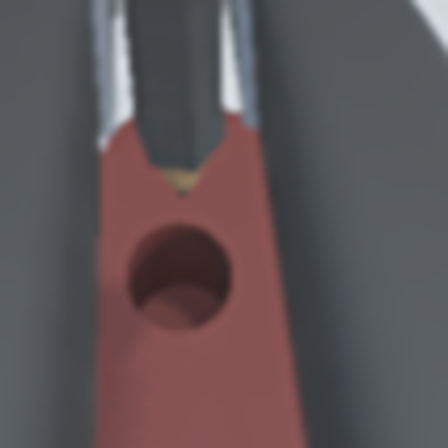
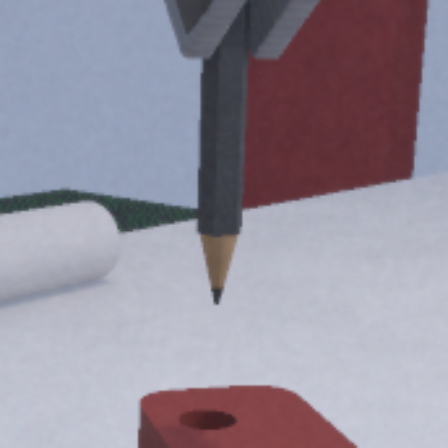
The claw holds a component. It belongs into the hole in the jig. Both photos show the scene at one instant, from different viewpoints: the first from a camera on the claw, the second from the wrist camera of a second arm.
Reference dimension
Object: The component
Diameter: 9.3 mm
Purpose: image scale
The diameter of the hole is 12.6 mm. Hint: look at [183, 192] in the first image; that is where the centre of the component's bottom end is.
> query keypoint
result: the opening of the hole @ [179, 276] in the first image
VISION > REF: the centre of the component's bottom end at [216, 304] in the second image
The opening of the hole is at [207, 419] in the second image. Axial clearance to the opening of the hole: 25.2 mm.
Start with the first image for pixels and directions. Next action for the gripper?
It's lined up and straight, so slide it straight in.
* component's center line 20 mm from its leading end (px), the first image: [177, 108]
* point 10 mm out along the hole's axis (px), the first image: [177, 242]
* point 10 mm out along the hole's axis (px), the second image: [208, 374]
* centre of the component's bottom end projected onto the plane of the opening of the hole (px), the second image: [212, 419]
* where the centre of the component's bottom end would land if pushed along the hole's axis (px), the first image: [188, 280]
